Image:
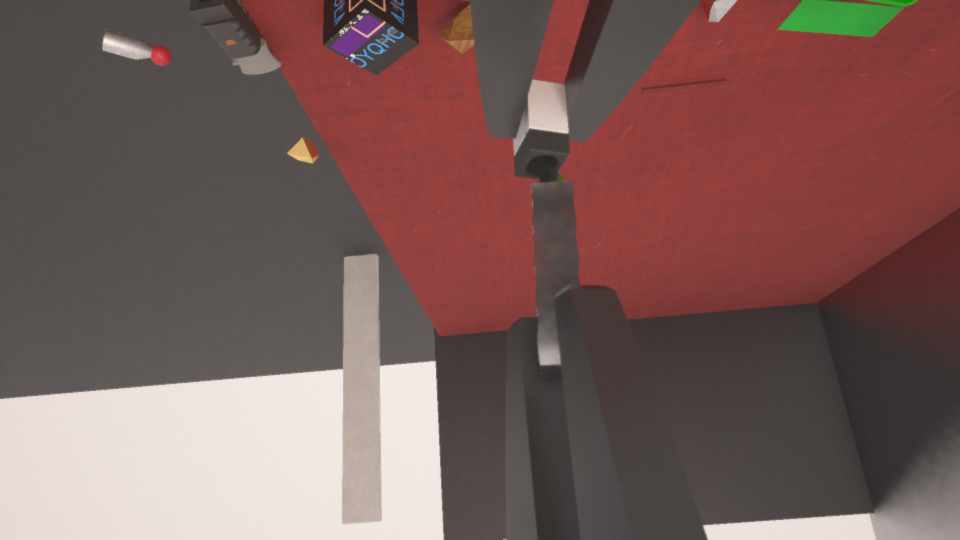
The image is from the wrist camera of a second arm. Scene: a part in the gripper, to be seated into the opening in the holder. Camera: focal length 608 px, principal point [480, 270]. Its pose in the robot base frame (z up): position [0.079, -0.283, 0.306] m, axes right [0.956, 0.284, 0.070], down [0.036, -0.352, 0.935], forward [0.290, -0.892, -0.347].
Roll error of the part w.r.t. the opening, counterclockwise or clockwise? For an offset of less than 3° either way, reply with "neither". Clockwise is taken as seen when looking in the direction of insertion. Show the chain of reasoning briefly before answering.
Across its leading end, its midline runs from [539, 182] to [563, 180]
Matched to the opening, that would run from [539, 179] to [562, 182]
So it's rolled about 20° counterclockwise
So: Counterclockwise
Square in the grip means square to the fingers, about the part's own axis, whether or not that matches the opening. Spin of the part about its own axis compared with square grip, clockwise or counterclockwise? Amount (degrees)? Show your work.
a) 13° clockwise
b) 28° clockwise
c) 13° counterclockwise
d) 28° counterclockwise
Across its leading end, its midline runs from [539, 182] to [563, 180]
Square in the fingers, that would run from [540, 179] to [561, 183]
So it's rolled about 28° counterclockwise
So: d
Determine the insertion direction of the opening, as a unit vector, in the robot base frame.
[0.07, -0.01, -1.00]
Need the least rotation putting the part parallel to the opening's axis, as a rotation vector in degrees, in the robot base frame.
[0, 0, 0]
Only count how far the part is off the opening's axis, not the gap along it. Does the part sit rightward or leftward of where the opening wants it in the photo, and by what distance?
Rightward, 2.5 mm
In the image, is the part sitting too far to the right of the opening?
Yes
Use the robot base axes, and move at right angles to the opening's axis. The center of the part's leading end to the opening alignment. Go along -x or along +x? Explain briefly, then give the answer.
Move right ≈ -2.5 mm, along [0.91, 0.41, 0.06]
Move farther from the camera ≈ -3.8 mm, along [0.40, -0.91, 0.04]
x: -2.5 × 0.91 + -3.8 × 0.4 = -3.8 mm
So: -x
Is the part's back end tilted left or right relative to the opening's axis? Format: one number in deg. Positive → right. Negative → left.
0
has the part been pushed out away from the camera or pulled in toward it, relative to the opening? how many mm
pushed out away from the camera, 3.8 mm
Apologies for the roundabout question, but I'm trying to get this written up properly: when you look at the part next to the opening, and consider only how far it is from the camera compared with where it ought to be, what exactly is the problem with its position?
It's too far from the camera
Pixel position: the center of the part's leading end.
[551, 181]
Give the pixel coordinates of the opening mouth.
[541, 166]
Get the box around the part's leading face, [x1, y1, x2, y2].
[539, 172, 563, 189]
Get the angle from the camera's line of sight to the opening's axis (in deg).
59
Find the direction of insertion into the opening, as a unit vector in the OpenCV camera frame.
[-0.01, -0.93, 0.38]
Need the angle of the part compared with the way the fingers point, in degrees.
6
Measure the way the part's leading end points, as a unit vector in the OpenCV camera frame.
[-0.01, -0.93, 0.38]
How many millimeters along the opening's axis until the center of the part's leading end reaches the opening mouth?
2.8 mm
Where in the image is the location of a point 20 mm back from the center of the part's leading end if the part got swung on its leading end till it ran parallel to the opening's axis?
[555, 245]
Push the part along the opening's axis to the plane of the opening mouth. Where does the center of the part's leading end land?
[550, 172]
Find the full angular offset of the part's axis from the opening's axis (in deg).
0
